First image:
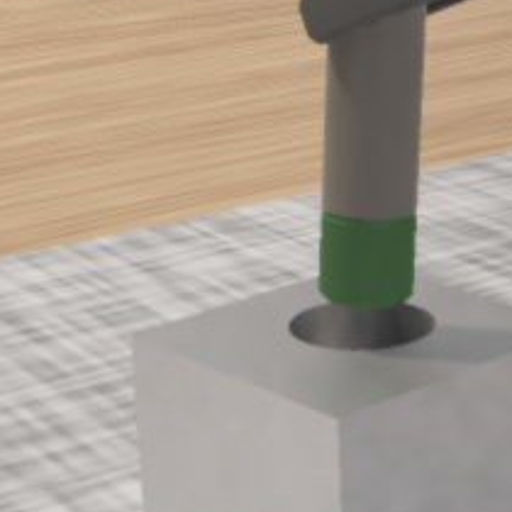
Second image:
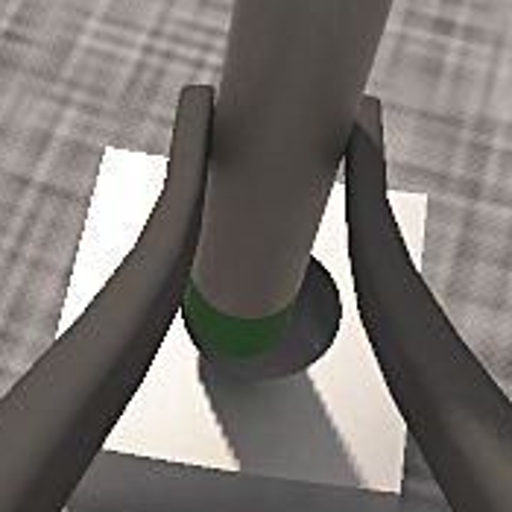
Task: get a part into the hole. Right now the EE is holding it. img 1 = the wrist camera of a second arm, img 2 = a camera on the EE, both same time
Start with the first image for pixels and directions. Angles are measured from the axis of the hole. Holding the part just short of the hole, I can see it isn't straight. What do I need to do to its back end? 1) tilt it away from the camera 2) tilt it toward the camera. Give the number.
2
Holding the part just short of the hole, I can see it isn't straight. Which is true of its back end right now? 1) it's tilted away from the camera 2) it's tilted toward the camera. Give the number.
1
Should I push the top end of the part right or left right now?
Left
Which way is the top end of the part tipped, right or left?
It's tipped right.
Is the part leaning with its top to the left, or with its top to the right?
Top to the right
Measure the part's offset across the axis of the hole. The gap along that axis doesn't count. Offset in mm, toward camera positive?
5 mm
